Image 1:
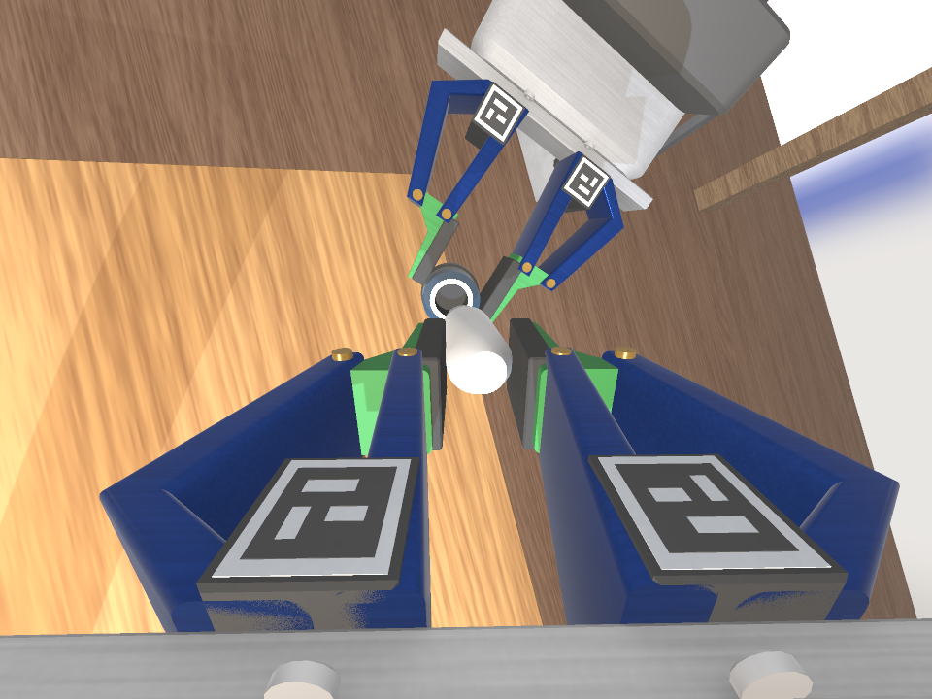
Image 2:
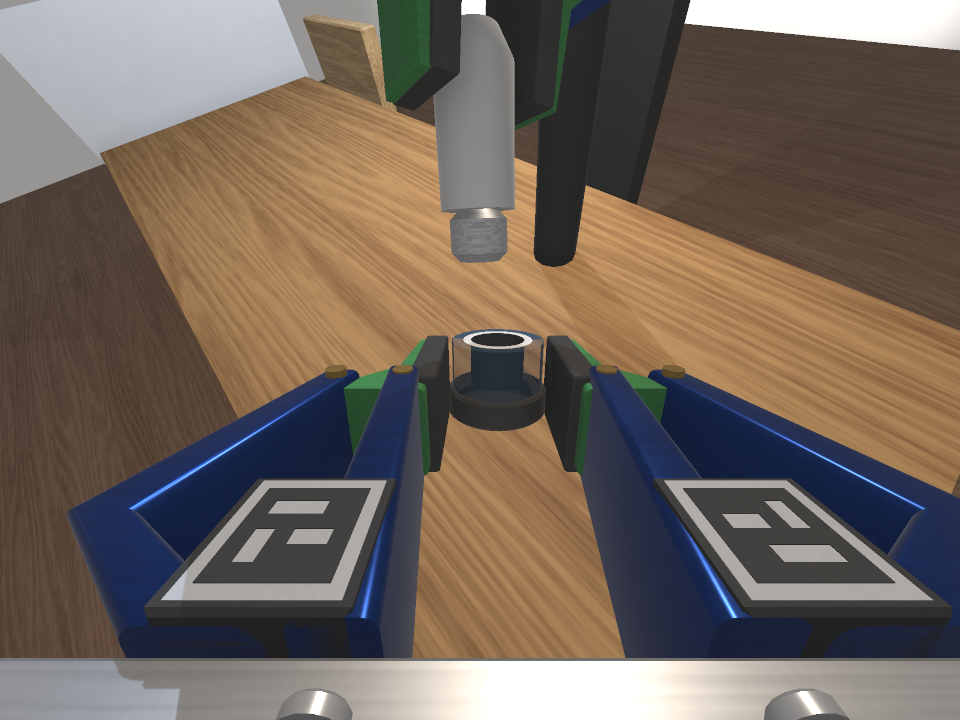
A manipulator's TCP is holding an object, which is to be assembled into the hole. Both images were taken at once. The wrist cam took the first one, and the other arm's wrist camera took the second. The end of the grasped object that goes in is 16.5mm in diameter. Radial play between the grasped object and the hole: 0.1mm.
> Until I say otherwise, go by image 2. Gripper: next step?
Tilt the object's rear end 2.1° to the right, pivoting on its tip. Shift the object 5.6 mm to the right and 1.7 mm toward the viewer. Then guide it straight in.
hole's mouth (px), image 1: [451, 300]
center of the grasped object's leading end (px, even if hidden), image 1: [462, 322]
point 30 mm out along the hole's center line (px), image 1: [454, 316]
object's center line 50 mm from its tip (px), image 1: [481, 366]
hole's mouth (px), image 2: [497, 339]
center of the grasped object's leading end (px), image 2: [479, 261]
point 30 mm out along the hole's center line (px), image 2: [499, 238]
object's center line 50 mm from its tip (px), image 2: [472, 55]
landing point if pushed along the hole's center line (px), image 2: [479, 337]
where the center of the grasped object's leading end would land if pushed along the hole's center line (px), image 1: [459, 309]
